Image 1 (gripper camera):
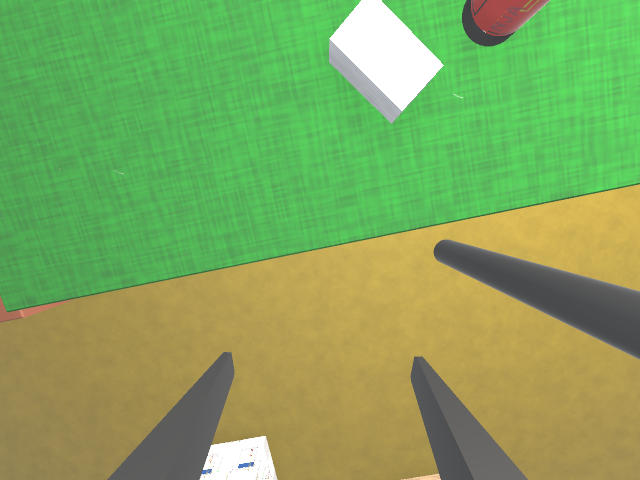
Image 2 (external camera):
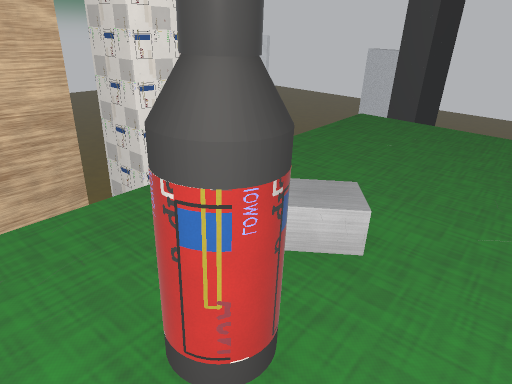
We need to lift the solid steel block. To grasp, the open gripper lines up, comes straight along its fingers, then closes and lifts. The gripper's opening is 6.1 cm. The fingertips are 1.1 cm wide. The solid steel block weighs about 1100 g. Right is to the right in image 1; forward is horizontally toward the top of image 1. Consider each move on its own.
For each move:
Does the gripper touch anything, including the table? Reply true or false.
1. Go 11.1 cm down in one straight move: false
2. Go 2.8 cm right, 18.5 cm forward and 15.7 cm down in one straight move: true
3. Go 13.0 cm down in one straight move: false
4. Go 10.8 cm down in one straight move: false
